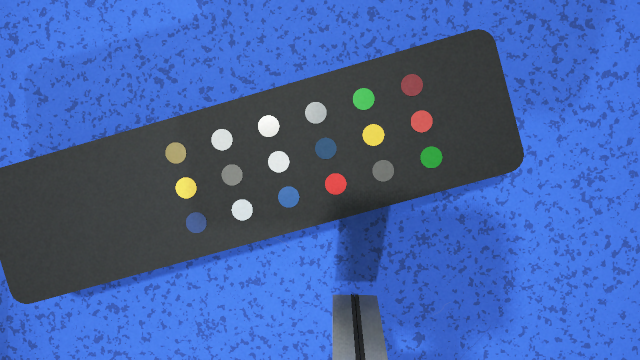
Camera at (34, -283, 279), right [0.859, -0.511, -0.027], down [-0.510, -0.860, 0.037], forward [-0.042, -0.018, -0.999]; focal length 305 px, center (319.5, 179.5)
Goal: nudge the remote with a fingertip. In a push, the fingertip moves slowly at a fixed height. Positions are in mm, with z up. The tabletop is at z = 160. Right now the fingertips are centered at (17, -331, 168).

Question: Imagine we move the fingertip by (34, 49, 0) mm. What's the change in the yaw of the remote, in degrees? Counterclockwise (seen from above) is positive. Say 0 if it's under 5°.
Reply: 18
